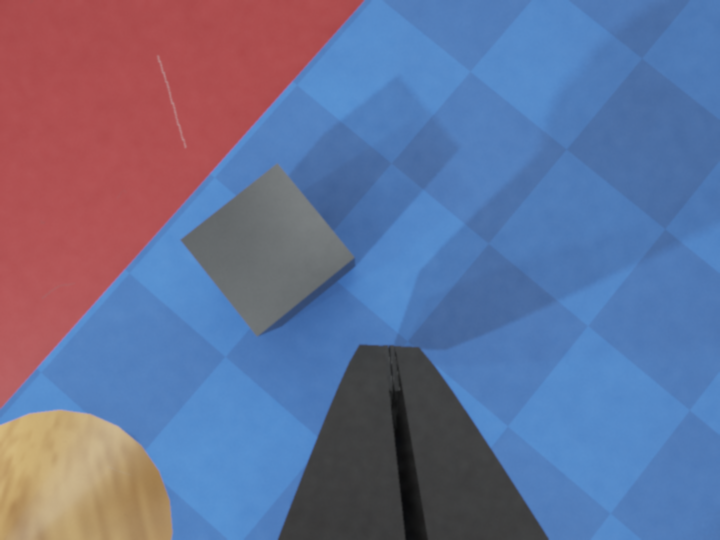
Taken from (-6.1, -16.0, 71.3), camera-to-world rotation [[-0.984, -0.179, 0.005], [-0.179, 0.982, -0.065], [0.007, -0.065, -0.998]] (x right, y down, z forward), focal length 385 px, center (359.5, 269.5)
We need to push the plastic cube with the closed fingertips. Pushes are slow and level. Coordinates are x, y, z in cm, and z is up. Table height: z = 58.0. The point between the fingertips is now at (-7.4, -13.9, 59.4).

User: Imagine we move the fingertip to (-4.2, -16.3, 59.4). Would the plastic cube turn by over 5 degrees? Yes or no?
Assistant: No

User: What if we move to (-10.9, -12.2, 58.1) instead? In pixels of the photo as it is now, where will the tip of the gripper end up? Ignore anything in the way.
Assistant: (476, 431)

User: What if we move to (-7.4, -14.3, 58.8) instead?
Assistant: (387, 352)

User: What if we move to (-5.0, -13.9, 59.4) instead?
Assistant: (307, 354)
